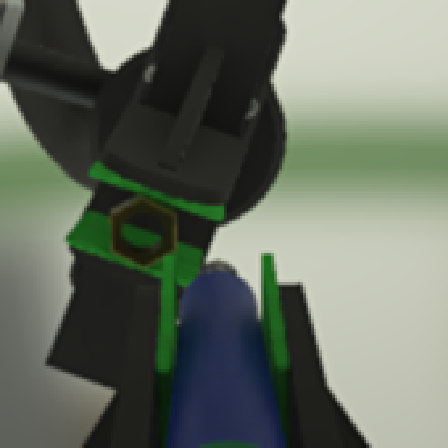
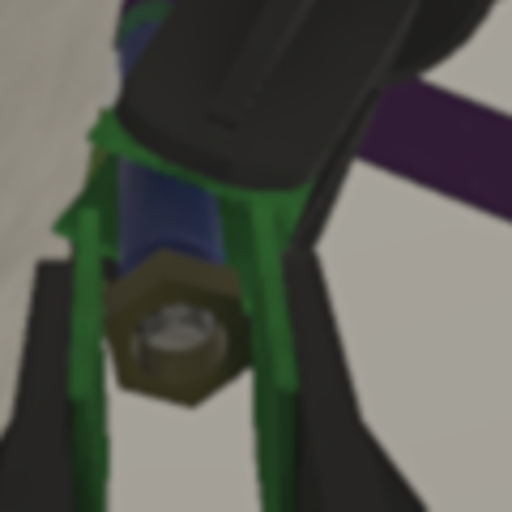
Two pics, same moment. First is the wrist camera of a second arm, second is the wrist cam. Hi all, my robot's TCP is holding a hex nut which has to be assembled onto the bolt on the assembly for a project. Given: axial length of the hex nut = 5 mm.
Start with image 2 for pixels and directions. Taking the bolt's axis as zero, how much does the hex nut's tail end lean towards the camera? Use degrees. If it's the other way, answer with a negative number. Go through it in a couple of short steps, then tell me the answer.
If it were straight, the hex nut would be seen about 30° from end-on
It's seen about 27° from end-on
Its tail end leans 30 - 27 = 3° closer to the camera, so its leading end points farther from the camera
So: 3

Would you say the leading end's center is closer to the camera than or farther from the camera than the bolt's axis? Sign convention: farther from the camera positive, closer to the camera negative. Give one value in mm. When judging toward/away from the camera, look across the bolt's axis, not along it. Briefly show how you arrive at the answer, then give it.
Image 2: leading end at [175, 312], bolt at [178, 358]
Image 1: leading end at [143, 233], bolt at [217, 279]
Let g be the gap along the axis, d the offset away from image 2's camera, and s the offset to the right in image 2
s ≈ 0.0 mm
In image 2 it looks -3.4 mm out along the axis: 0.53 g + 0.85 d = -3.4
In image 1 it looks -10.5 mm across the axis (right is positive): 0.91 d - 0.41 s = -10.5
Solving: g = 12.1 mm, d = -11.5 mm
So: -11.5
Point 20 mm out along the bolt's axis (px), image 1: [215, 249]
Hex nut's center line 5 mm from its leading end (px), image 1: [143, 227]
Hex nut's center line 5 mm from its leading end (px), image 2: [179, 344]
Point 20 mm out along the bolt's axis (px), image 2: [188, 500]
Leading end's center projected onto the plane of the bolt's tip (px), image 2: [170, 238]
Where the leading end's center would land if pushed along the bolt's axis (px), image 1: [137, 250]
